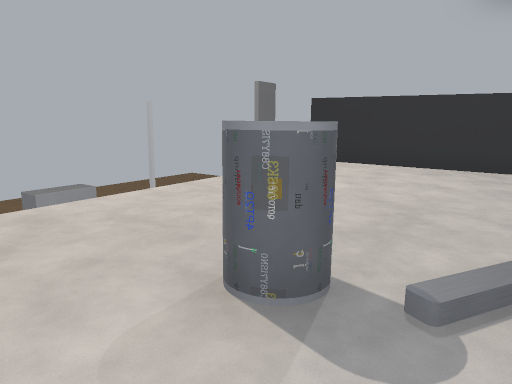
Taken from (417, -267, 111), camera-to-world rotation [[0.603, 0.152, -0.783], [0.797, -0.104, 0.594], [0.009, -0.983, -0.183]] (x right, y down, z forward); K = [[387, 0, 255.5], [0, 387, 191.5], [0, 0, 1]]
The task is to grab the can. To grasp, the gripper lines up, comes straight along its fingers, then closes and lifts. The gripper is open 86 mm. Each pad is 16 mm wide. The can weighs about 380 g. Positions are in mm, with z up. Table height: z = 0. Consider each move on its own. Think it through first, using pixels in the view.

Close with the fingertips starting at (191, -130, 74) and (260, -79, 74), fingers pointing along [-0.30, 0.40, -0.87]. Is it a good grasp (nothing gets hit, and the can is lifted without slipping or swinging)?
Open fingertips: (215, 174) and (344, 181)
Their height above the table: 74 mm
Way in: clear.
The fingers overlap it by 47 mm from their tips.
Width at the pads: 73 mm
Once gripped, the pads press on it head-on.
Weight: about 380 g
Center of mass: (277, 204)
The pads can hold that.
Answer: Yes

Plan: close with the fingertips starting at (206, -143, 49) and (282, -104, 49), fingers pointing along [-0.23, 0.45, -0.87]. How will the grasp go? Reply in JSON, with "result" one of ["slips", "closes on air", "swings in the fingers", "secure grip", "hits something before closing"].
Open fingertips: (211, 215) and (344, 233)
Their height above the table: 49 mm
Way in: clear.
The fingers overlap it by 29 mm from their tips.
They meet a corner or a slope.
That's too steep for friction to hold.
Answer: {"result": "slips"}

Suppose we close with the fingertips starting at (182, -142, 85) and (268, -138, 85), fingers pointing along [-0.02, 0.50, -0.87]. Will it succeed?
Open fingertips: (194, 158) and (281, 171)
Their height above the table: 85 mm
Way in: clear.
The fingers overlap it by 11 mm from their tips.
They meet a corner or a slope.
That's too steep for friction to hold.
Answer: No

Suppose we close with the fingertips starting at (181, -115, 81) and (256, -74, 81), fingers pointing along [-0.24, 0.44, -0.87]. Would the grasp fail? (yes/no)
Open fingertips: (226, 161) and (345, 168)
Their height above the table: 81 mm
Way in: clear.
The fingers overlap it by 38 mm from their tips.
Width at the pads: 73 mm
Once gripped, the pads press on it head-on.
Weight: about 380 g
Center of mass: (277, 204)
The pads can hold that.
Answer: no

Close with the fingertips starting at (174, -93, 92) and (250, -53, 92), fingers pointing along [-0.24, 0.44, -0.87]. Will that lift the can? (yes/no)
Open fingertips: (245, 144) and (359, 148)
Their height above the table: 92 mm
Way in: clear.
The fingers overlap it by 25 mm from their tips.
Width at the pads: 68 mm
Once gripped, the pads press on it about 20° from head-on.
Weight: about 380 g
Center of mass: (277, 204)
The pads can hold that.
Answer: yes

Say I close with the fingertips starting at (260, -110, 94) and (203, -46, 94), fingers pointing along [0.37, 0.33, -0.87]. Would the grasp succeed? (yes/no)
Open fingertips: (310, 150) and (317, 142)
Their height above the table: 94 mm
Way in: a finger hits the can at (279, 122).
Answer: no

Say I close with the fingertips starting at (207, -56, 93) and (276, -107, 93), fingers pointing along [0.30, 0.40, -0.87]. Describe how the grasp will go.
Open fingertips: (311, 143) and (335, 153)
Their height above the table: 93 mm
Way in: clear.
The fingers overlap it by 24 mm from their tips.
Width at the pads: 70 mm
Once gripped, the pads press on it about 20° from head-on.
Weight: about 380 g
Center of mass: (277, 204)
The pads can hold that.
Answer: It's held firmly, and lifts cleanly.
